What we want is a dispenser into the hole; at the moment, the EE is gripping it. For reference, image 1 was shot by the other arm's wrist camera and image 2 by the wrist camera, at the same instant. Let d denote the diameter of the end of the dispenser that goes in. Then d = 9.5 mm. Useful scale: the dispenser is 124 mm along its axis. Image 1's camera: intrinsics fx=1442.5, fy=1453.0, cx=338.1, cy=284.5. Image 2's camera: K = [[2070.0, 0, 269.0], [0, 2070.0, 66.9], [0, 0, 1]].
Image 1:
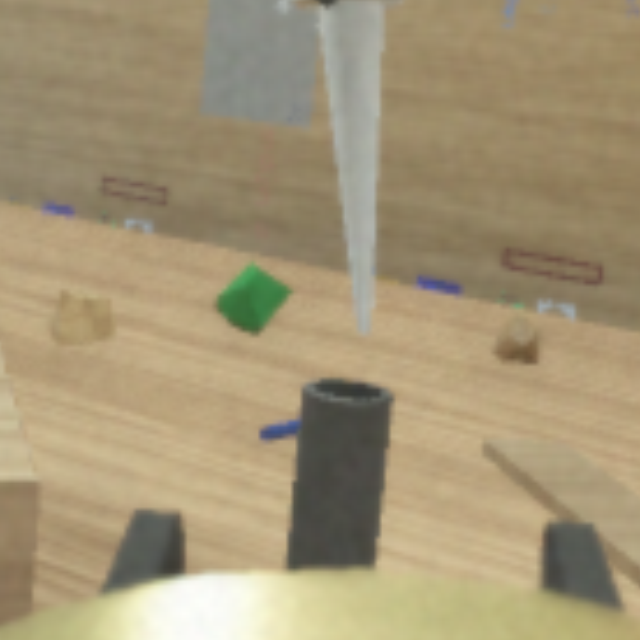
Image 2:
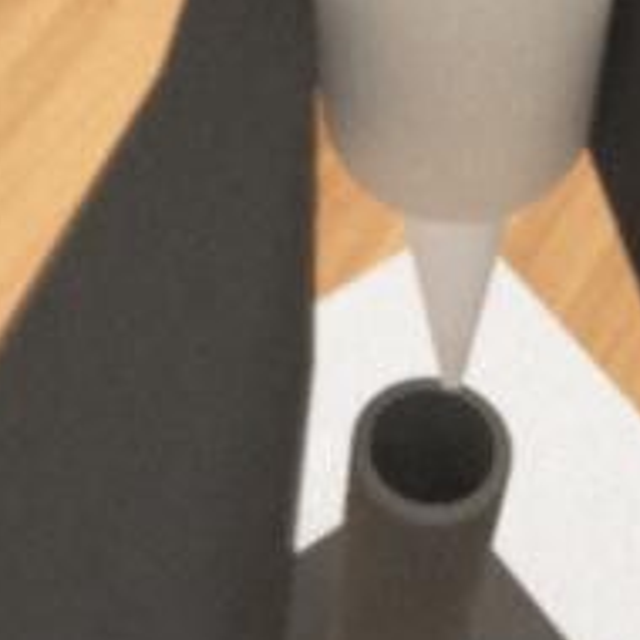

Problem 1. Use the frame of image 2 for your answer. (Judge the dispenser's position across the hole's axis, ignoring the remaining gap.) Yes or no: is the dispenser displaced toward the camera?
No
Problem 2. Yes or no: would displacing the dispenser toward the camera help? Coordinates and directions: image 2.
Yes
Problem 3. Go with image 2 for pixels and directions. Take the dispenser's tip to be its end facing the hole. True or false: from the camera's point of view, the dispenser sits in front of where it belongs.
False
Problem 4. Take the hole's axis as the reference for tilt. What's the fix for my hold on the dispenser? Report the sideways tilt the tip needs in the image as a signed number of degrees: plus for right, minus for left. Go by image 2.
-3°
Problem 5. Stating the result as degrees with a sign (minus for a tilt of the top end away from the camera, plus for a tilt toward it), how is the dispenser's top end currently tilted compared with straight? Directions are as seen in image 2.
+9°
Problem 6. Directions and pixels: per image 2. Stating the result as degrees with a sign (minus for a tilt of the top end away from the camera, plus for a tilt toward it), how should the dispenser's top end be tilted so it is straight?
-9°
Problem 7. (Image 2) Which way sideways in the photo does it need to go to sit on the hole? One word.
left
